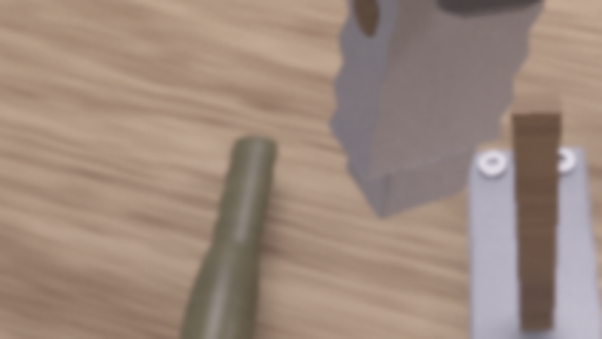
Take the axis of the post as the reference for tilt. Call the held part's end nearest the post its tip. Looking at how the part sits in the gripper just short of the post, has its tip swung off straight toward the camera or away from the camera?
Its tip has swung 4° toward the camera.
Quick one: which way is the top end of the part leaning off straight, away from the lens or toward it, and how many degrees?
Away from the lens, 4°
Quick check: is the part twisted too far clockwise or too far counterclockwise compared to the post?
counterclockwise
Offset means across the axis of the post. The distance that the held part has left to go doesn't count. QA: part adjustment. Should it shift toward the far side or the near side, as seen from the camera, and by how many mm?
Far side, 12.6 mm
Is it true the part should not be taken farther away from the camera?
No
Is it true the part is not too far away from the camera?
Yes
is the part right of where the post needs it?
no
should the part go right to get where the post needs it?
yes
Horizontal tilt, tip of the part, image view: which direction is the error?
Left
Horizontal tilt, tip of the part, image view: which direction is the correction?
Right
